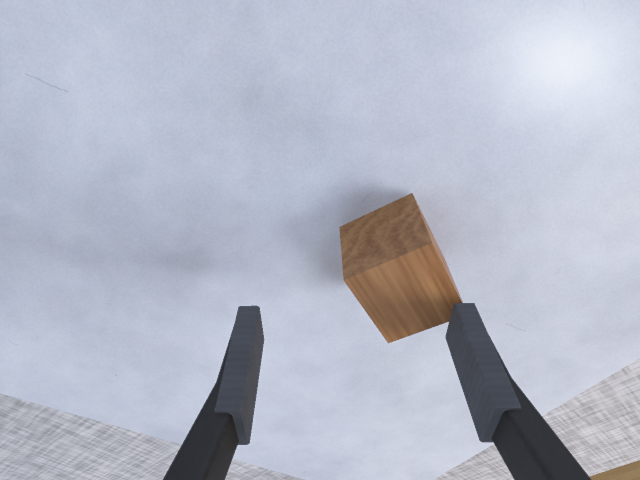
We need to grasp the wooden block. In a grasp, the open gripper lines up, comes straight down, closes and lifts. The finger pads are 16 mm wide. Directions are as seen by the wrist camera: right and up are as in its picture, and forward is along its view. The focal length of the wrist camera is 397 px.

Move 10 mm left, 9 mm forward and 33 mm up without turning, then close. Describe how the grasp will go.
A finger hits the wooden block on the way in.

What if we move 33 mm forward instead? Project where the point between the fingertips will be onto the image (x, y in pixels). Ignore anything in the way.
(348, 307)

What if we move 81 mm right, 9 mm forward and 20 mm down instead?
(559, 367)

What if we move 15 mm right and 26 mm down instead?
(395, 393)

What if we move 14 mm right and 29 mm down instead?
(394, 401)

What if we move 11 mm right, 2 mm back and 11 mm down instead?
(386, 353)

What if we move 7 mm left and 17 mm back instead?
(339, 333)
